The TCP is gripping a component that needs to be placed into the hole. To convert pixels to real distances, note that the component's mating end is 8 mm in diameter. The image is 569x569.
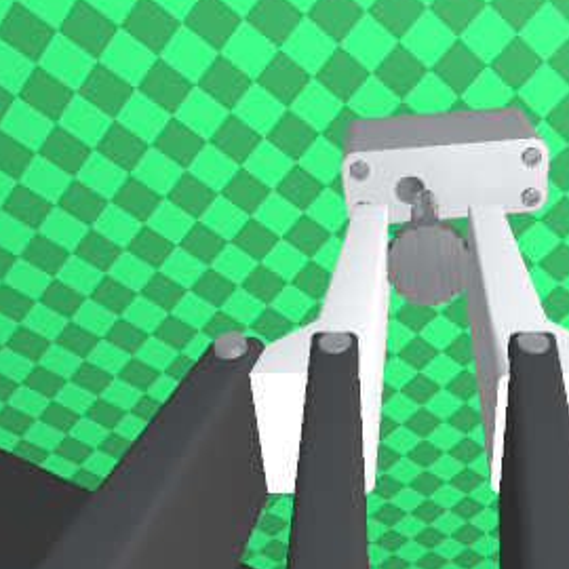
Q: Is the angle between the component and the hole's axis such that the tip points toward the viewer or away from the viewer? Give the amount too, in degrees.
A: 9.0° away
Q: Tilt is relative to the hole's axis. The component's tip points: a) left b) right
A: b
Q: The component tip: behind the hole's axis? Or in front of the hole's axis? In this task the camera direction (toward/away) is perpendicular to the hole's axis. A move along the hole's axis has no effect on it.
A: behind
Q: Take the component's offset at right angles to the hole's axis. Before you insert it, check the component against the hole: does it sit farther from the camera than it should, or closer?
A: Farther
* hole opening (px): [410, 190]
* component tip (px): [424, 201]
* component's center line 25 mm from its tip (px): [425, 224]
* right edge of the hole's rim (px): [425, 187]
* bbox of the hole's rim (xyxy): [395, 176, 425, 203]
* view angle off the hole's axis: 22.4°
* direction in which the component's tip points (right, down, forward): [-0.01, -0.33, 0.94]
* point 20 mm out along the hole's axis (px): [413, 217]
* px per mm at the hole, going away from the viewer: 3.0
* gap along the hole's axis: 1.6 mm
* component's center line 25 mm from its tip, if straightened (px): [430, 237]
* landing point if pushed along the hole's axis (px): [423, 199]
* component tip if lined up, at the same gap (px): [410, 192]
